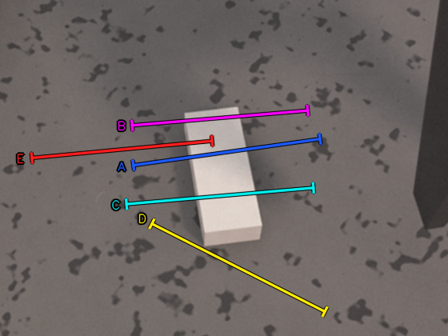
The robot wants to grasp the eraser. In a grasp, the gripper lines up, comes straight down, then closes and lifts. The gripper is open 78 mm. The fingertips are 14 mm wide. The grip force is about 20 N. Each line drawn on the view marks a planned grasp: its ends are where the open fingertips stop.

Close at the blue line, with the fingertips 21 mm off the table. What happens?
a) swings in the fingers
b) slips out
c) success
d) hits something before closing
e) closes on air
e
